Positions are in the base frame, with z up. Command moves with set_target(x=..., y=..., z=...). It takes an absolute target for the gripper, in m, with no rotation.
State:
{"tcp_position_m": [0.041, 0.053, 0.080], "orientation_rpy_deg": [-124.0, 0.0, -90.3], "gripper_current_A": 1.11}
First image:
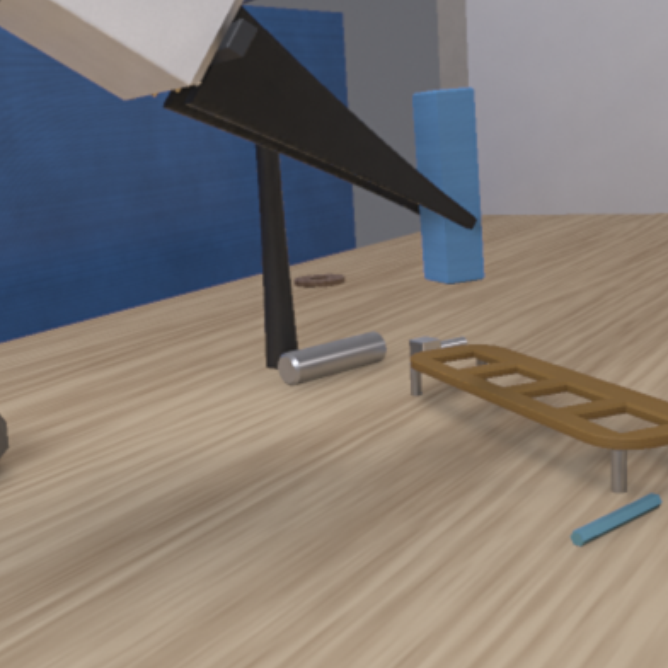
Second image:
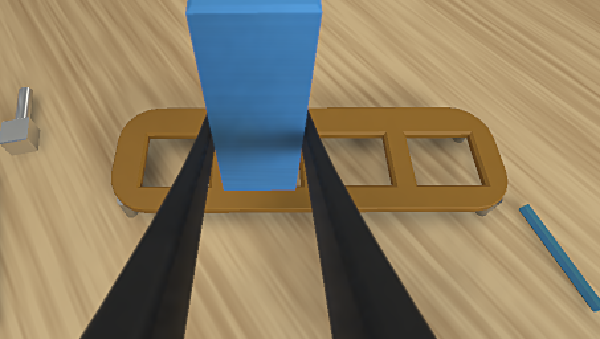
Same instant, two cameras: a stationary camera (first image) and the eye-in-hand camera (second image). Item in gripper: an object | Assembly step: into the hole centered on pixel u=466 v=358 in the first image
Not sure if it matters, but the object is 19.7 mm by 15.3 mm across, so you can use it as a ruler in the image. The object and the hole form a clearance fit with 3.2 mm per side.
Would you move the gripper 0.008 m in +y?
set_target(x=0.041, y=0.061, z=0.080)
